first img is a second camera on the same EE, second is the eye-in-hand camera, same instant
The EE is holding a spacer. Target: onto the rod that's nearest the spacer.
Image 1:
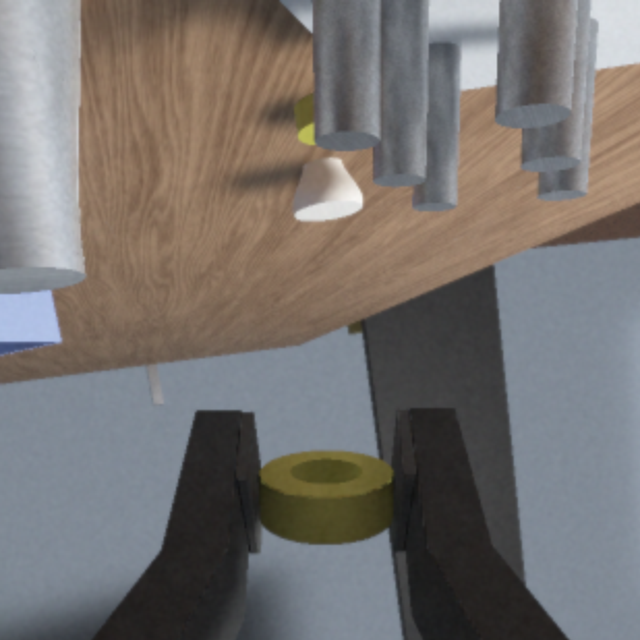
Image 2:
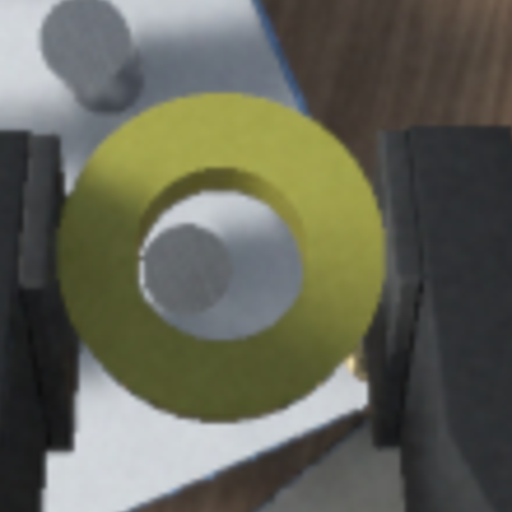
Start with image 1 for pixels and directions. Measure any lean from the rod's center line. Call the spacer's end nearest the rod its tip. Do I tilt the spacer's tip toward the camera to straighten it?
No.
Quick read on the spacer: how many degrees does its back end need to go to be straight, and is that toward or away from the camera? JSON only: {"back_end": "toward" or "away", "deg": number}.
{"back_end": "toward", "deg": 9}
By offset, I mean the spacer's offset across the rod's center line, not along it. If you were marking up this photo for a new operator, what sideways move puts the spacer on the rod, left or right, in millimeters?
Right, 4.1 mm
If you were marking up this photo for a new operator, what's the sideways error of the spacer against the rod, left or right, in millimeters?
Left, 4.1 mm
